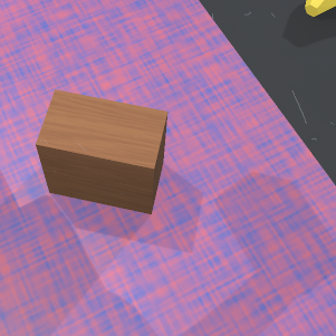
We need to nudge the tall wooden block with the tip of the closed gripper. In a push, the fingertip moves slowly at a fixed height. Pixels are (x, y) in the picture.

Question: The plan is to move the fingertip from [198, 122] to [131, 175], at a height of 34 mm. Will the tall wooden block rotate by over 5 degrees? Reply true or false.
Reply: true
